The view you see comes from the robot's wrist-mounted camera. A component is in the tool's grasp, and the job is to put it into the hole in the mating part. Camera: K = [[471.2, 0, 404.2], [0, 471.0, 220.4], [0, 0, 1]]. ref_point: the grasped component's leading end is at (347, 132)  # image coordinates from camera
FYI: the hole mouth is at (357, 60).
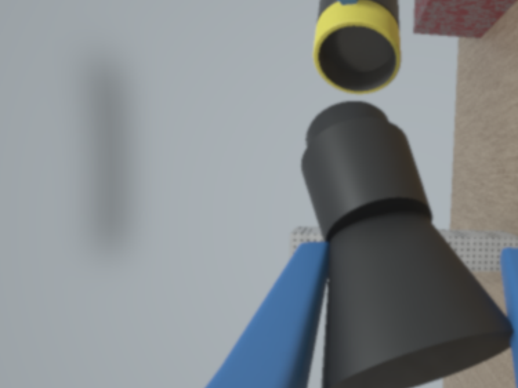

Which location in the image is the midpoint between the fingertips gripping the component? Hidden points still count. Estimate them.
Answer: (415, 252)

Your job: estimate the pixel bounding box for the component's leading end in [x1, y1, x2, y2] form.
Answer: [307, 100, 386, 160]

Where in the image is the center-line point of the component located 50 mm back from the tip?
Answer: (400, 294)

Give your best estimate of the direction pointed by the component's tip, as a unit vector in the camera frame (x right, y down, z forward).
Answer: [-0.29, -0.80, 0.53]

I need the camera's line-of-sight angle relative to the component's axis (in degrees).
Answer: 46°

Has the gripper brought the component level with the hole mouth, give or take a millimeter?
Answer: No

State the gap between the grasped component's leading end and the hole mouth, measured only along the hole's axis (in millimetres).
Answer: 30.2 mm

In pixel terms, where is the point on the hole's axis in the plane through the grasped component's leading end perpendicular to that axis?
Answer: (354, 131)

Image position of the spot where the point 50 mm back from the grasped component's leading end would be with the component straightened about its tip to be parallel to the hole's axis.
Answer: (339, 302)

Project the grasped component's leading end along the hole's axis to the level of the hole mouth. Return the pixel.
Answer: (351, 62)

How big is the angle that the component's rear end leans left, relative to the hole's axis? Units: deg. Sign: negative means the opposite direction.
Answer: -15

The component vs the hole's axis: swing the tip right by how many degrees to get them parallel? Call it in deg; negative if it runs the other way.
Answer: 15
